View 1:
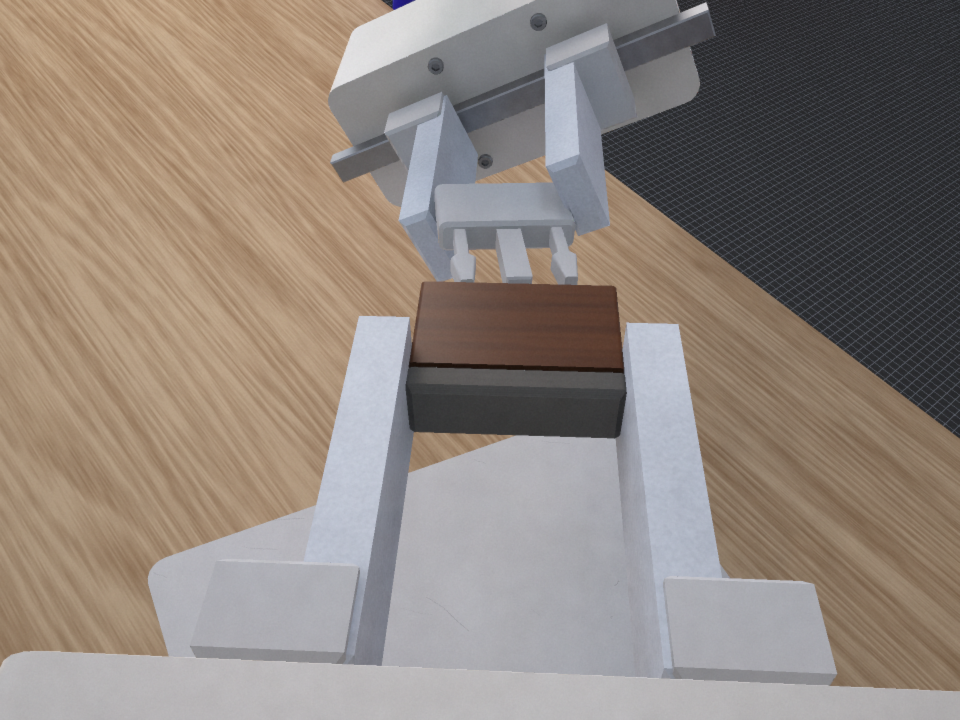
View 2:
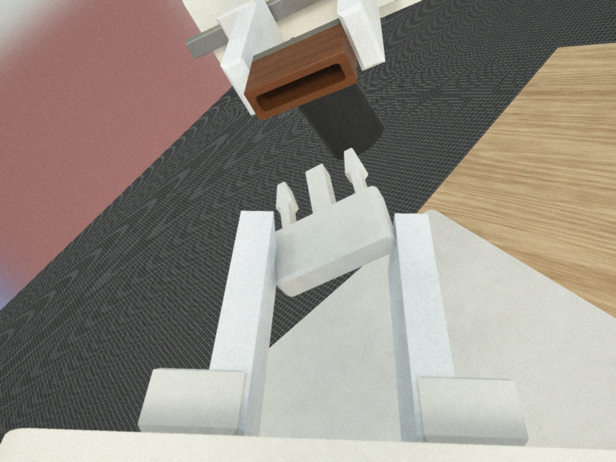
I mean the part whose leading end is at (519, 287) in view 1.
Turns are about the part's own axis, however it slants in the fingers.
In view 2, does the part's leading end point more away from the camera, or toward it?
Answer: away
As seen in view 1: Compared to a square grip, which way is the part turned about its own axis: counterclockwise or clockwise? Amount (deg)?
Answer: clockwise, 27 deg
